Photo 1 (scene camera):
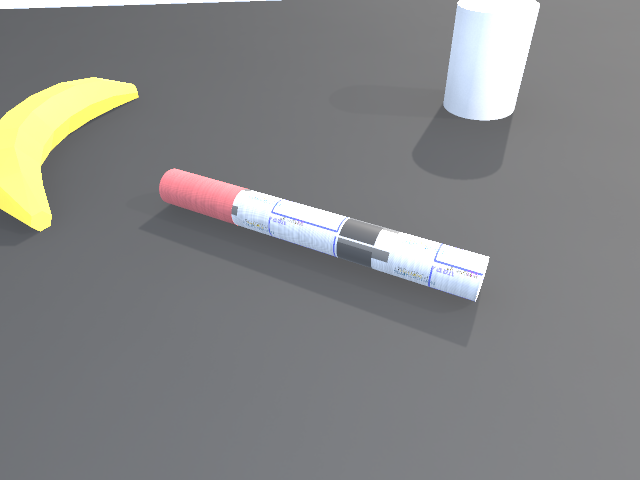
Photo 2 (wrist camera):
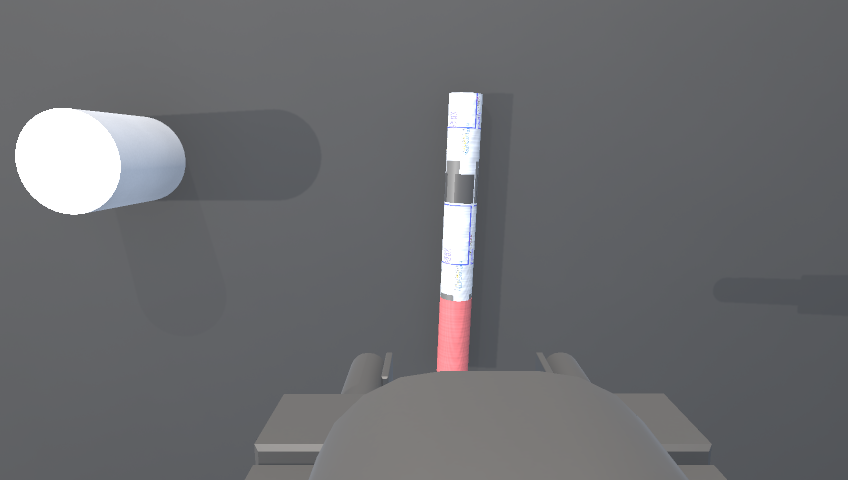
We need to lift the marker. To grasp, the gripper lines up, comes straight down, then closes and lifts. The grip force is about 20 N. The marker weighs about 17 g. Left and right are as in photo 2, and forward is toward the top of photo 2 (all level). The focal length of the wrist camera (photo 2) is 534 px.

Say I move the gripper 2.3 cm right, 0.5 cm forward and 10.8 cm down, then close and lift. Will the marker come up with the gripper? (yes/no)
no
